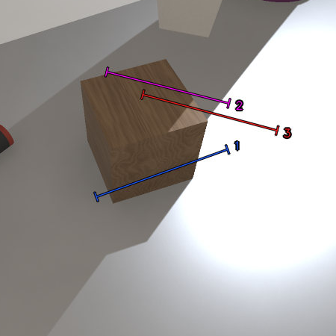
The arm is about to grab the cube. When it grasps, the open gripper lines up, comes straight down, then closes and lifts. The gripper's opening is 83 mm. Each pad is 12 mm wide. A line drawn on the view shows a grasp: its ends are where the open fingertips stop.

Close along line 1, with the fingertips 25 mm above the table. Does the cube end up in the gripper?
Yes.
